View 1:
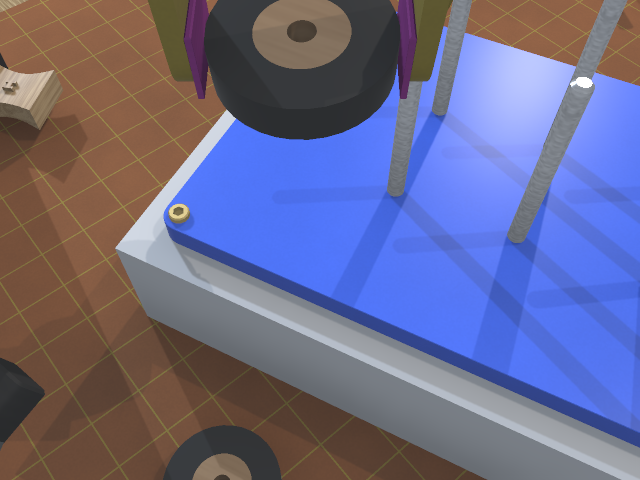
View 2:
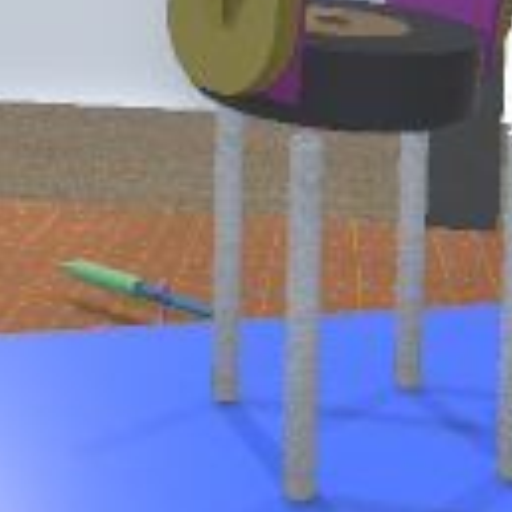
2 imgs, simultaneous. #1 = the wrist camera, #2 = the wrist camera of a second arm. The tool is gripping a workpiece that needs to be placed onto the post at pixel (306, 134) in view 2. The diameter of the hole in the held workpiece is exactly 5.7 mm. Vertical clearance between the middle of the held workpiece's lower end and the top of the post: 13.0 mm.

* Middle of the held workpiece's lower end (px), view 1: x=304, y=67
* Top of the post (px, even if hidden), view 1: x=419, y=31
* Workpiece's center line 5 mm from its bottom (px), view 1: x=303, y=49
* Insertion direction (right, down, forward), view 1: [0.00, 0.56, 0.83]
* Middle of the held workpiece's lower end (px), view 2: x=328, y=93
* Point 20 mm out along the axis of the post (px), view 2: x=309, y=14
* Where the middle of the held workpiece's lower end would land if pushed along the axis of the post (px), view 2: x=326, y=189
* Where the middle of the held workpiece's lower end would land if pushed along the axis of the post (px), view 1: x=305, y=113
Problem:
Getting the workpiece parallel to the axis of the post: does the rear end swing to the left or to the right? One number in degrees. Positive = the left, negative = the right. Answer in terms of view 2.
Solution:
4.1
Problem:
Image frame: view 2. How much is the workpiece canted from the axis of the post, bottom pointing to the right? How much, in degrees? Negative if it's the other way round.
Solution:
-4.1
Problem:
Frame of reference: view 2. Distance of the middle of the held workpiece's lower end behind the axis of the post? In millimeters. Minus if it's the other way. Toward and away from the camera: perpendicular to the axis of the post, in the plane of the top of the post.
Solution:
-38.8
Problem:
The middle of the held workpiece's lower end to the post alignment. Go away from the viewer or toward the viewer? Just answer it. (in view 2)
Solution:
Away
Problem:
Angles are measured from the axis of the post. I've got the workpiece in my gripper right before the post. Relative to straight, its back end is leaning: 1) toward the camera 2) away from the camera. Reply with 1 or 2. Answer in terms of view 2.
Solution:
1
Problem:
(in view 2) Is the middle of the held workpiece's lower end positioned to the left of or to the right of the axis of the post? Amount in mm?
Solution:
3.0 mm right
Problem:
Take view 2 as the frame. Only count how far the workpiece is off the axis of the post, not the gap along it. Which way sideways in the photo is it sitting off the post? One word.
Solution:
right
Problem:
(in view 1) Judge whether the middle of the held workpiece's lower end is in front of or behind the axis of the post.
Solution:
In front
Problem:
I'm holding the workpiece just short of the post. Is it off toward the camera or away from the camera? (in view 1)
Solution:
It's off toward the camera.
